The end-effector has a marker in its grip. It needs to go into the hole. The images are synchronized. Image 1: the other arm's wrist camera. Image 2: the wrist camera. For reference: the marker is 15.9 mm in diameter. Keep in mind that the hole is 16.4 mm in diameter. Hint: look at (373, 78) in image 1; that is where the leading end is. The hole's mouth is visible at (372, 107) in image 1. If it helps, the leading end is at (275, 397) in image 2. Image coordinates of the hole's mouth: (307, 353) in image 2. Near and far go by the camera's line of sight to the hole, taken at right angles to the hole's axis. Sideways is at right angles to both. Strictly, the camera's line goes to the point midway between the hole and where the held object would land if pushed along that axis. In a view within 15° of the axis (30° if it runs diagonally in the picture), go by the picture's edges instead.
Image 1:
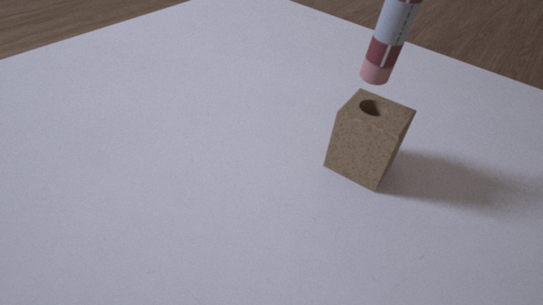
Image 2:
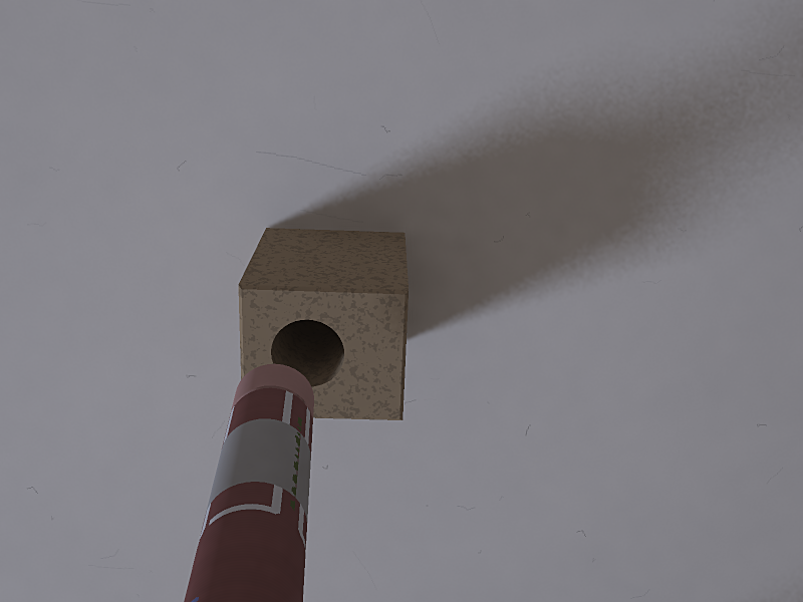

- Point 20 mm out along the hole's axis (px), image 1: (383, 78)
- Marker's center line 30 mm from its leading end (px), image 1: (393, 25)
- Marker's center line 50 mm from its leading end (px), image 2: (252, 549)
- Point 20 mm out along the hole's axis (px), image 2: (299, 394)
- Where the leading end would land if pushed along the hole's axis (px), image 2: (285, 359)
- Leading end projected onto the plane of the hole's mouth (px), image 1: (364, 105)

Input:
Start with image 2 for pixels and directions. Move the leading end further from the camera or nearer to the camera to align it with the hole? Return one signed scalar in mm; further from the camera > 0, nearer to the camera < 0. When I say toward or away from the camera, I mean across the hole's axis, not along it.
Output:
-2.6

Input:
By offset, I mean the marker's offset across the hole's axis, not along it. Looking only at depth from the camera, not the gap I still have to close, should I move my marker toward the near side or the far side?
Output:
Toward the near side.

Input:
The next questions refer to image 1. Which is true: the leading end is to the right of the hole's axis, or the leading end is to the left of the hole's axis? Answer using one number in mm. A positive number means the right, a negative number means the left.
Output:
-5.2

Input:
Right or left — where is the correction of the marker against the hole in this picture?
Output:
Right
